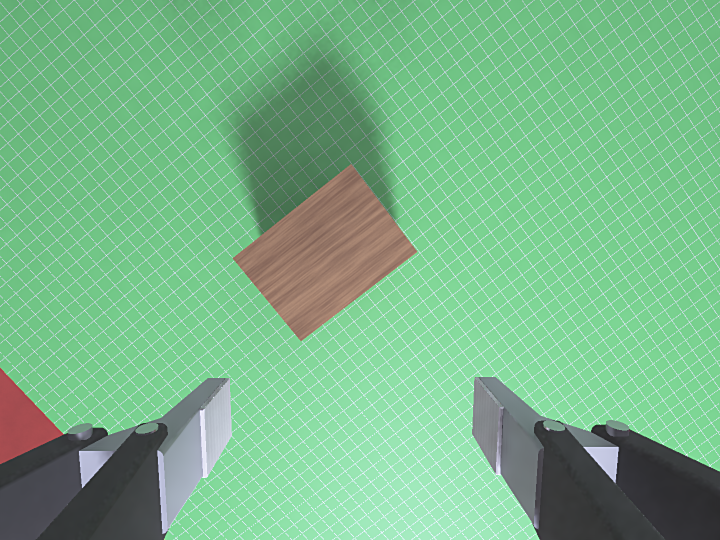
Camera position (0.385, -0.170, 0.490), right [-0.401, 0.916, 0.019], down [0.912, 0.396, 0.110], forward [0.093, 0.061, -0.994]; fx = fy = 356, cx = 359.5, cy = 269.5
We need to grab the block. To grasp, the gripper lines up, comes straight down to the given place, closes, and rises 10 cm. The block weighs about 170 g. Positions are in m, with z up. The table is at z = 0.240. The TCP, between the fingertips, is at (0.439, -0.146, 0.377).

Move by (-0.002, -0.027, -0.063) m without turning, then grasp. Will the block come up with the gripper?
No

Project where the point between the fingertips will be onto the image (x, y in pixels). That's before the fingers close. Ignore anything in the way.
(305, 321)

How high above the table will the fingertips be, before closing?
0.073 m

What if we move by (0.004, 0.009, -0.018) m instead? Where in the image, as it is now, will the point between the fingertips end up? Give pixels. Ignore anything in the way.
(370, 401)

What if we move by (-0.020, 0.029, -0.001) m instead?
(454, 384)

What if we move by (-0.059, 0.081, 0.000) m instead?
(647, 342)

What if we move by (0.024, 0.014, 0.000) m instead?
(361, 483)
